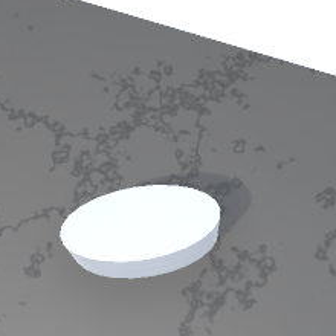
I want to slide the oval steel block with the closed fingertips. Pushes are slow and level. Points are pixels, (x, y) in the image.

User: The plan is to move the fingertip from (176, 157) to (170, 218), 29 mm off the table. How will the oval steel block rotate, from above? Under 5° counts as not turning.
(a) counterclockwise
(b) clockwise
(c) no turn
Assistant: b

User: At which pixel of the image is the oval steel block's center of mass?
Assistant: (143, 233)
